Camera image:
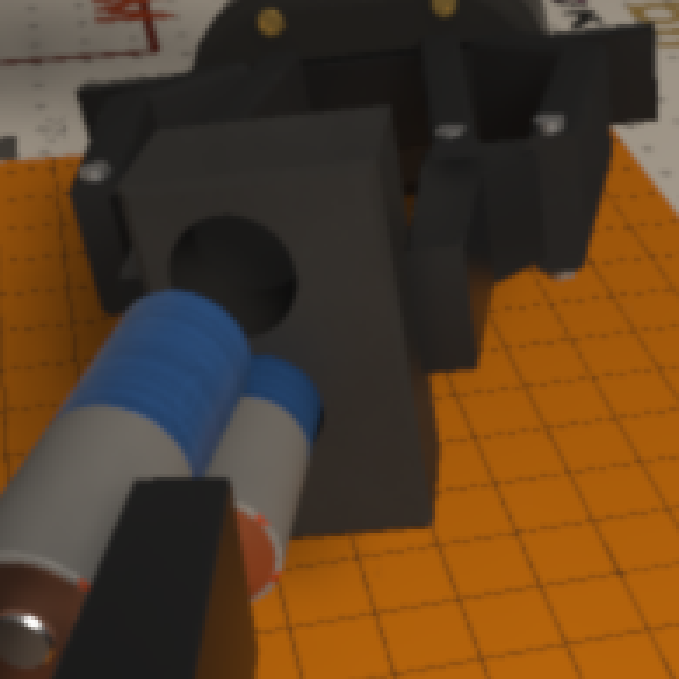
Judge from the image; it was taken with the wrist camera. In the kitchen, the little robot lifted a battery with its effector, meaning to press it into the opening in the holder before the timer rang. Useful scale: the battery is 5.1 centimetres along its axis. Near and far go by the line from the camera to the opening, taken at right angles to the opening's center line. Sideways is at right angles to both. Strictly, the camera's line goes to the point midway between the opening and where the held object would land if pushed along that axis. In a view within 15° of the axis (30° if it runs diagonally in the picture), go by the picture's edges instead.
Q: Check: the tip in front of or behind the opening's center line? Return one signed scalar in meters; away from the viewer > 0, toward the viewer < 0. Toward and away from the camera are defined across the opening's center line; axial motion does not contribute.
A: -0.0013
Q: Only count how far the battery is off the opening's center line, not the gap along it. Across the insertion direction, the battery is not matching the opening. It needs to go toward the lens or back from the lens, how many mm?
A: Back from the lens, 1.3 mm.
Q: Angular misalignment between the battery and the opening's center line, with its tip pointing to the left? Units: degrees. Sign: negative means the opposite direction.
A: -2
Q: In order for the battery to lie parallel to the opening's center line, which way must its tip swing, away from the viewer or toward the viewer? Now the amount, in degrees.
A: 1 degree away
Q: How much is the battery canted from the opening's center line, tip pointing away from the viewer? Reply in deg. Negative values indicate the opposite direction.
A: -1
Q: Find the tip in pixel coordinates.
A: [184, 354]
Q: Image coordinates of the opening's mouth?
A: [233, 278]
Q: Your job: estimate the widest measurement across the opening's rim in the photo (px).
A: 133
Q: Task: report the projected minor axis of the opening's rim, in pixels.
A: 117
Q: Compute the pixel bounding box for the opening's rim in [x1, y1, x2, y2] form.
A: [168, 214, 297, 337]
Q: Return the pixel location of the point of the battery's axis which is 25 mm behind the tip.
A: [118, 471]
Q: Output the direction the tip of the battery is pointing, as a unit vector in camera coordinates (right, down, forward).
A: [0.06, -0.58, 0.81]
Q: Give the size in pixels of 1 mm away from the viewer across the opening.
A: 7.6
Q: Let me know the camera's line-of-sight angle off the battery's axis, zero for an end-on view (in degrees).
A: 29
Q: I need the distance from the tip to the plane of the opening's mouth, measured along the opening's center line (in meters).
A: 0.0256
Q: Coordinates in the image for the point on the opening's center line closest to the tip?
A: [193, 369]
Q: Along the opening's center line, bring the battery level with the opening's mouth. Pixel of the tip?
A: [225, 263]
